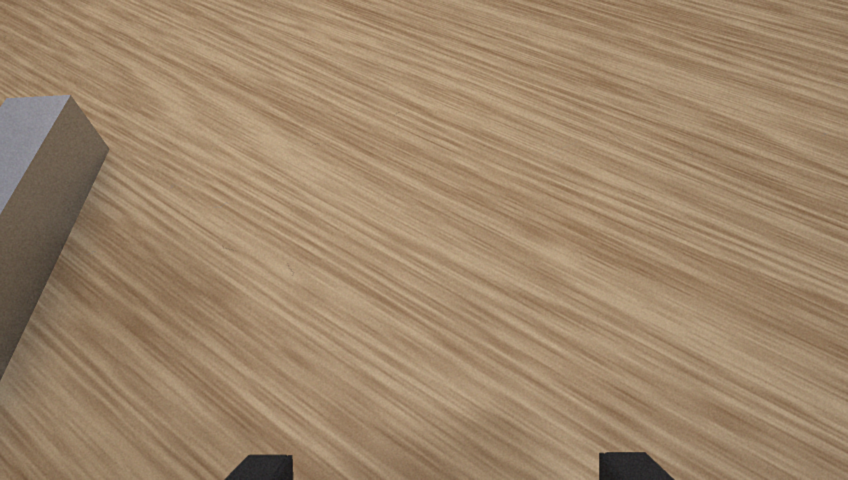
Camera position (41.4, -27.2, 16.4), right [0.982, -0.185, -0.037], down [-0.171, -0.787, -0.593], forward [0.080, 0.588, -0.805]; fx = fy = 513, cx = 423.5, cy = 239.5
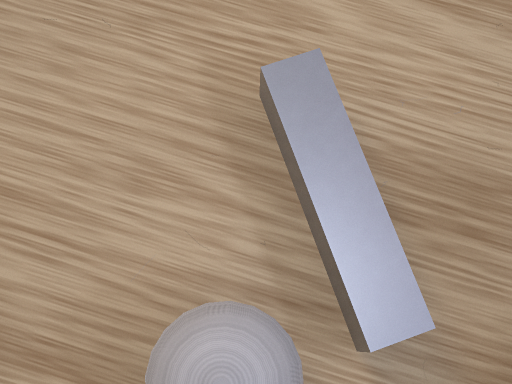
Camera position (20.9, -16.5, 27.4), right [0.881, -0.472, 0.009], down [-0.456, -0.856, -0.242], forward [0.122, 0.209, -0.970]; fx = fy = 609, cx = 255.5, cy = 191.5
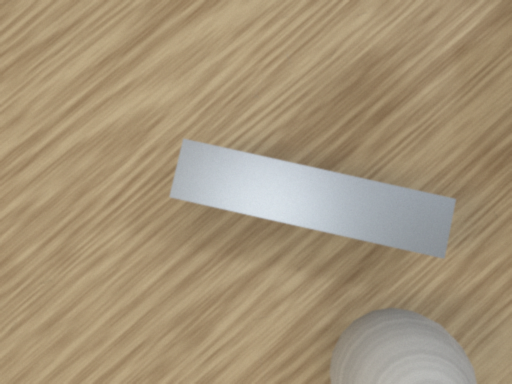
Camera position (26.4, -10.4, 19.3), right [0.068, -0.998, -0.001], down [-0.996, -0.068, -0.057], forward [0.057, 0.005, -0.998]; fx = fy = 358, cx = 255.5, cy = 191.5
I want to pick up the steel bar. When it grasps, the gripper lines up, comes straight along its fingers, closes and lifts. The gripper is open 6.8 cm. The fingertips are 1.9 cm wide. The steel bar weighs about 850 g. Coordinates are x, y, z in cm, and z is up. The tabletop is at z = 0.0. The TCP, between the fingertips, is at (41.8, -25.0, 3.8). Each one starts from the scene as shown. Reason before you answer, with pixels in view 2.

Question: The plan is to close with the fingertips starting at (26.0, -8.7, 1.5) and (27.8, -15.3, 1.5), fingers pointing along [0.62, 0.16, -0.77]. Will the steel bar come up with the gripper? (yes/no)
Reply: Open fingertips: (268, 131) and (377, 241)
Their height above the table: 1.5 cm
Way in: a finger hits the steel bar at (358, 296).
Answer: no

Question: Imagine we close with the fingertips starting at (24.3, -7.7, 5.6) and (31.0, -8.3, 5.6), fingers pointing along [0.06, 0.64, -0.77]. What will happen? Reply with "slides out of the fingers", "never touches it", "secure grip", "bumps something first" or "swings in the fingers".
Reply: Open fingertips: (218, 94) and (378, 31)
Their height above the table: 5.6 cm
Way in: clear.
Between the pads: nothing. They close 2.4 cm short of it.
Answer: never touches it

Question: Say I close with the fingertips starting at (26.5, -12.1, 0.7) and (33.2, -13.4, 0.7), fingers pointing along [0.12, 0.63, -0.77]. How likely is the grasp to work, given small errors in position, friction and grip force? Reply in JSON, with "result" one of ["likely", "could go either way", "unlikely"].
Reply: Open fingertips: (314, 195) and (454, 152)
Their height above the table: 0.7 cm
Way in: a finger hits the steel bar at (334, 259).
Answer: {"result": "unlikely"}
